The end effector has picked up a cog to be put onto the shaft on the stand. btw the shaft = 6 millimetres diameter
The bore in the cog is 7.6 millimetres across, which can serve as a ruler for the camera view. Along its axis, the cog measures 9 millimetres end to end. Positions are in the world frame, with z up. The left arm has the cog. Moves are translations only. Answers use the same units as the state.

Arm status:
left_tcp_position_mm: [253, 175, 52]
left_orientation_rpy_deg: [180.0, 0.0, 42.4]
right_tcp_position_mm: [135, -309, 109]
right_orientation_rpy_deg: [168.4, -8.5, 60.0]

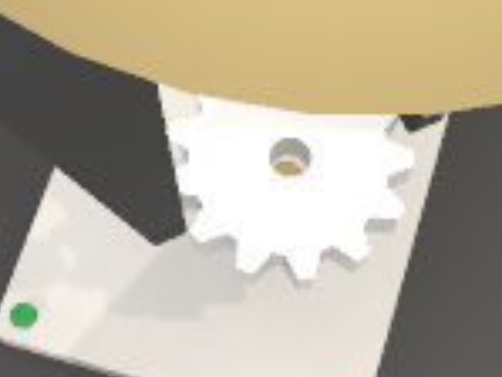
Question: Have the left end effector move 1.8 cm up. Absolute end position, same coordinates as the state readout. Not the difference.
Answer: [253, 175, 70]
